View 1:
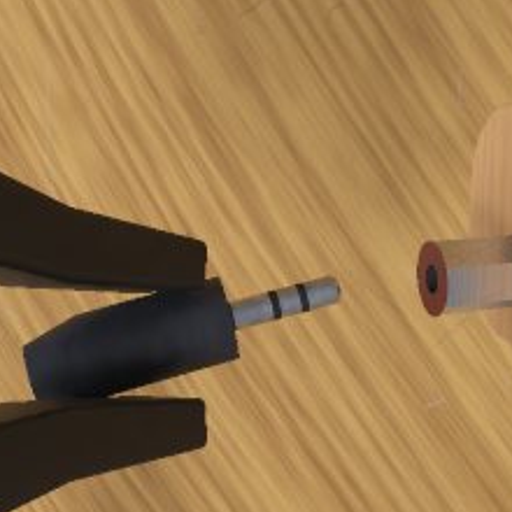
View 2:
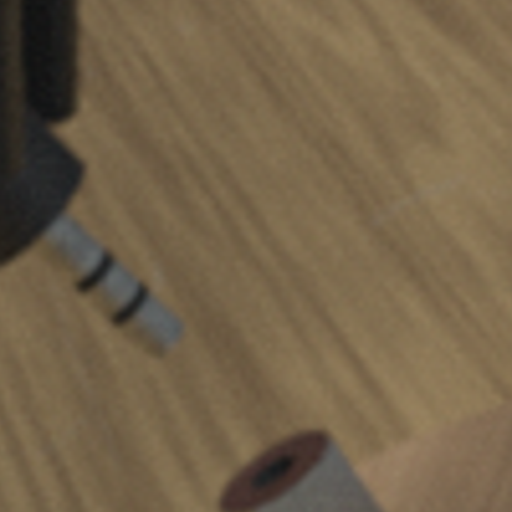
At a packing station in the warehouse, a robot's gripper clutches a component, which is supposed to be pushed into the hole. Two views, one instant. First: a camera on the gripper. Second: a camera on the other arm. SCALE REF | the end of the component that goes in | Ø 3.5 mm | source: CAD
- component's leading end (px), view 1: (338, 288)
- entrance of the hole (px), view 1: (432, 279)
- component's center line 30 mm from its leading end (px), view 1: (100, 353)
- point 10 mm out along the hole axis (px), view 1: (357, 286)
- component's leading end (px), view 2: (170, 344)
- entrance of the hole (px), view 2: (273, 472)
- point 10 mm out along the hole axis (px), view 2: (195, 366)
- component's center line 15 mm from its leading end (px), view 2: (23, 205)
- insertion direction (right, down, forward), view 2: [0.60, 0.75, 0.28]
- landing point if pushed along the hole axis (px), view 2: (266, 475)
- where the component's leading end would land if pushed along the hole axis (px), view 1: (430, 279)
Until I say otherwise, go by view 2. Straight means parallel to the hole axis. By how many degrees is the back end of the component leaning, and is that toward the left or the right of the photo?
10°, toward the left.
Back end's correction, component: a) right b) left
a
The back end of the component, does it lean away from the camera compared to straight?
No
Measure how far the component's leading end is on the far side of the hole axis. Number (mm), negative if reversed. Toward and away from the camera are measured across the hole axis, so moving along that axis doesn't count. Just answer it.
0
